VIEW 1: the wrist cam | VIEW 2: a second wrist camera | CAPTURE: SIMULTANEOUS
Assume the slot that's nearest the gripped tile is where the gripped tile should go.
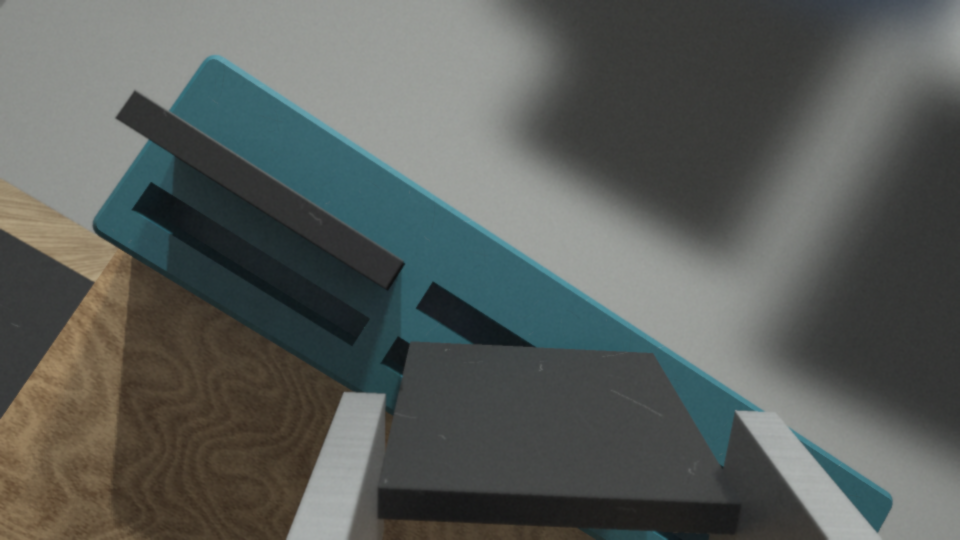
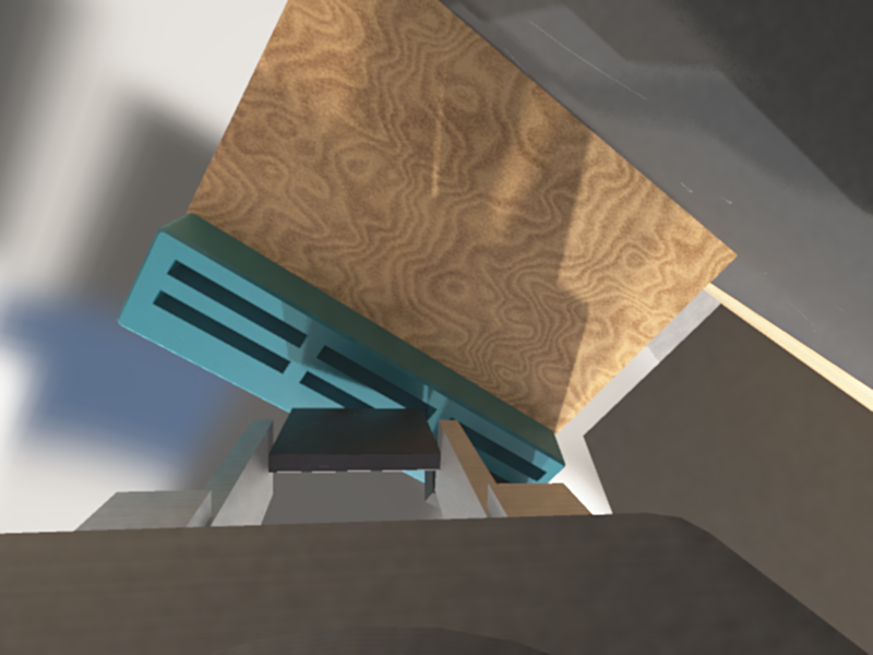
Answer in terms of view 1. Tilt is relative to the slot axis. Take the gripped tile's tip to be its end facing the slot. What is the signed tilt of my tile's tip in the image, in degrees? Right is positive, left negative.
7°
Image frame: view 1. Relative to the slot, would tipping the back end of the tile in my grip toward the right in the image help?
Yes
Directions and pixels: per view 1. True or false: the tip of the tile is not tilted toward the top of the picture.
False
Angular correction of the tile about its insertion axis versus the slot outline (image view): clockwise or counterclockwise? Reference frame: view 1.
clockwise
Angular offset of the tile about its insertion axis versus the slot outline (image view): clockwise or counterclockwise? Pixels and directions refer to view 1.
counterclockwise
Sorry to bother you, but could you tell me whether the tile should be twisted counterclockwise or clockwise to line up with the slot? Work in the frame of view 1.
Clockwise
